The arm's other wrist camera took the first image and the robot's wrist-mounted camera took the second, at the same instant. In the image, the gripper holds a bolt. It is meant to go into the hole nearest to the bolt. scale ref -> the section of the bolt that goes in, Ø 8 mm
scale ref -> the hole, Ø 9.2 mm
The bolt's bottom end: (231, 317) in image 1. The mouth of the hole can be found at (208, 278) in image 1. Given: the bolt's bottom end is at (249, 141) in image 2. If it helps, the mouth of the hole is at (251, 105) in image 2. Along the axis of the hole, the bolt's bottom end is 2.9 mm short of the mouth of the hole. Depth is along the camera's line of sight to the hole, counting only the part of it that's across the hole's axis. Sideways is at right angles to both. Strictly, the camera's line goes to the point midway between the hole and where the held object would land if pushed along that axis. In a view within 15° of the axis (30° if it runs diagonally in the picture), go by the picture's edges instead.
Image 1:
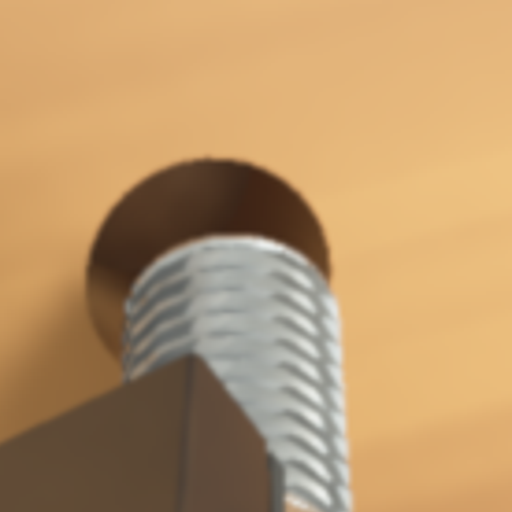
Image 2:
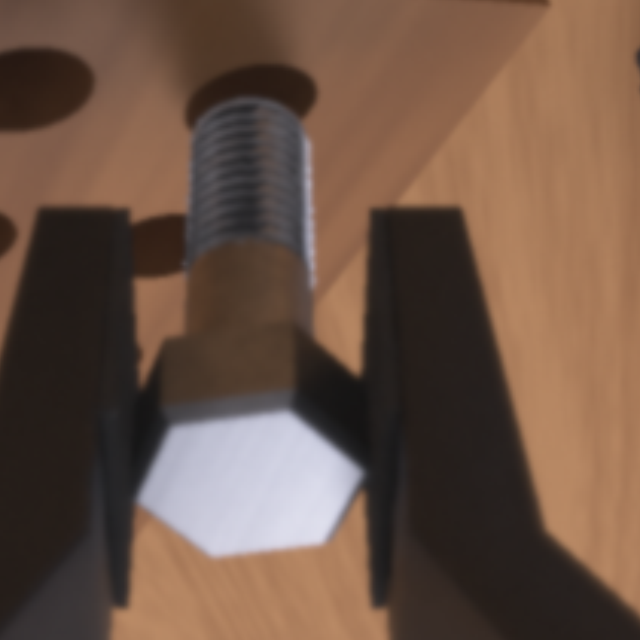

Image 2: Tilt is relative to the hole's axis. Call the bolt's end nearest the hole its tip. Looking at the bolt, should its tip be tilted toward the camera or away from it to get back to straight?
toward

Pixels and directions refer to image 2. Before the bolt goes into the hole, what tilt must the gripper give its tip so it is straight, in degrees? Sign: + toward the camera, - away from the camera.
+20°

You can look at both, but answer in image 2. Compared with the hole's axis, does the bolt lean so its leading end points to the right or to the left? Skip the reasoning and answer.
Right

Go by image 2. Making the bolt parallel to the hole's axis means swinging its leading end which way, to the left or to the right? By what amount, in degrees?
9 deg left
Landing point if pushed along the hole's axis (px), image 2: (240, 106)

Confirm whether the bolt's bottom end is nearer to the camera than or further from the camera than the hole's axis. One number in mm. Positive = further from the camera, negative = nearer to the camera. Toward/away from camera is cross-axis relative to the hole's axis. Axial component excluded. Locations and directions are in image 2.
0
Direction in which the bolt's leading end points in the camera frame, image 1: [0.00, -0.67, 0.75]
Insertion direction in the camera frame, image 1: [-0.16, -0.37, 0.92]
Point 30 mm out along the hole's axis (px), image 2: (355, 513)
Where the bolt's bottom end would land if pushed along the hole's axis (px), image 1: (217, 295)

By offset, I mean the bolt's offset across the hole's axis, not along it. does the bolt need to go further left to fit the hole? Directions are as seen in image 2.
no

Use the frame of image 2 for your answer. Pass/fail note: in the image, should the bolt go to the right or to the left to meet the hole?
To the right
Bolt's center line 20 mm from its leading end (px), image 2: (249, 353)

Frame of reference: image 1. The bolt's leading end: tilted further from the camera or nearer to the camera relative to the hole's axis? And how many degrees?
14 deg nearer

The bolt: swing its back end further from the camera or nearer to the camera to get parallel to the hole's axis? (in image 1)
Nearer
